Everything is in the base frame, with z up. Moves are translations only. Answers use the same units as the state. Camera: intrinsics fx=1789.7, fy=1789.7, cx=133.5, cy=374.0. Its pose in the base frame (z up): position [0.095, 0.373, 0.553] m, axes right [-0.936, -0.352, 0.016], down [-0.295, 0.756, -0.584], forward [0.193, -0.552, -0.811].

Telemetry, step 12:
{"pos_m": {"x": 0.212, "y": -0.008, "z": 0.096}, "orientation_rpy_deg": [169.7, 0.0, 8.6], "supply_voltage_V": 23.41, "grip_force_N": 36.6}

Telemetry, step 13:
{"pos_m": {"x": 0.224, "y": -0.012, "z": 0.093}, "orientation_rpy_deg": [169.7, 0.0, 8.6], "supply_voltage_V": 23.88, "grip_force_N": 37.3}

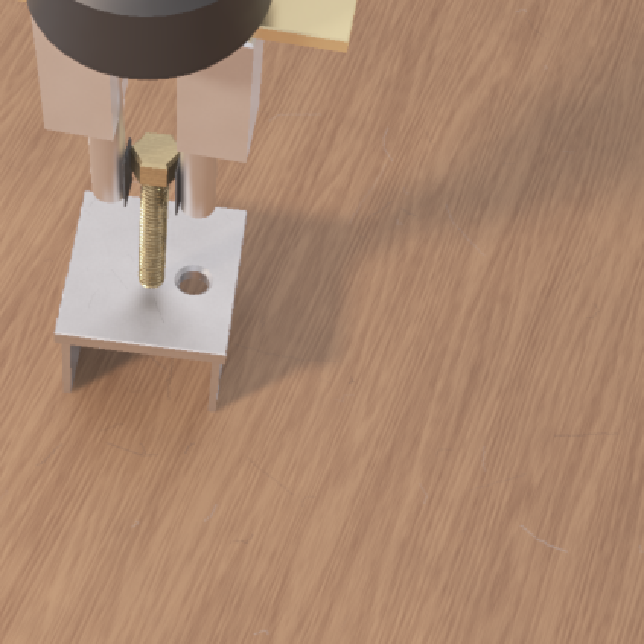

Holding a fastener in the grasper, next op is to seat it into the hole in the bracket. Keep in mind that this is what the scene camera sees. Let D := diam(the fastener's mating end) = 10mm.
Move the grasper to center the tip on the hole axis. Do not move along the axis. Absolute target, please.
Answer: {"x": 0.211, "y": -0.021, "z": 0.093}
